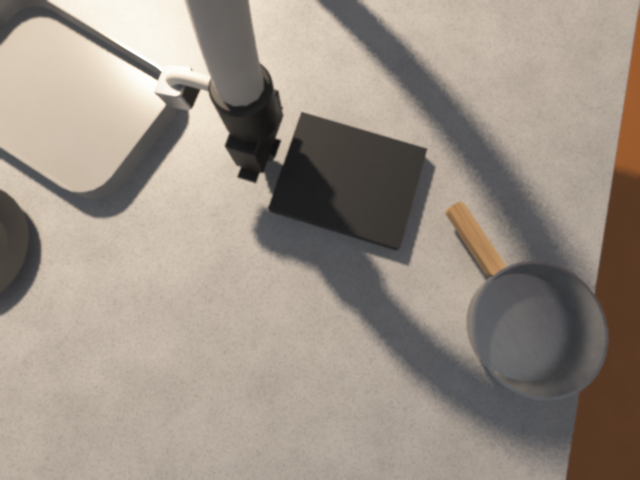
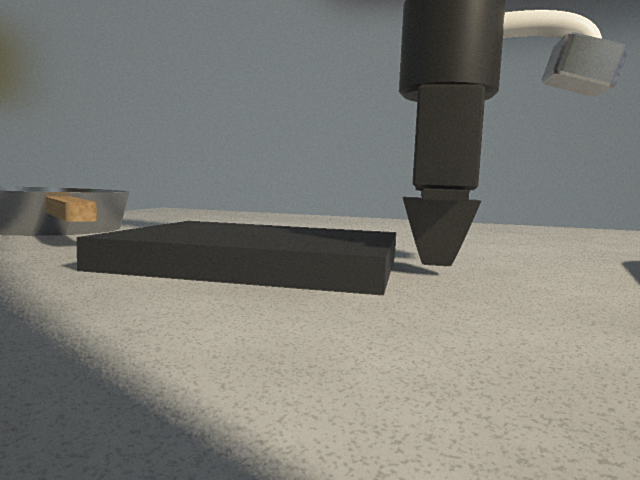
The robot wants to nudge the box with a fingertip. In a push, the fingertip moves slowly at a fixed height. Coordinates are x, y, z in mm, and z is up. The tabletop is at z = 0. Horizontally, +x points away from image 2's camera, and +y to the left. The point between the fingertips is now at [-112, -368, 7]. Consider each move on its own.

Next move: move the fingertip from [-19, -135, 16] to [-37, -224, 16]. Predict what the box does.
It slides, and turns clockwise by about 15° (seen from above).

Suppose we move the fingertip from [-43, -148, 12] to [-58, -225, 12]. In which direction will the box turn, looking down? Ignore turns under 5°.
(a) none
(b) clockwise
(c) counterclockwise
b

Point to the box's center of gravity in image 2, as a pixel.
[261, 248]

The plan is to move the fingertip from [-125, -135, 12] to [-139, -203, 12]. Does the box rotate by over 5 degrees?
Yes

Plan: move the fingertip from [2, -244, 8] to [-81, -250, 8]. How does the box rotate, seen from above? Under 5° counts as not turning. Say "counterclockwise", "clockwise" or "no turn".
no turn
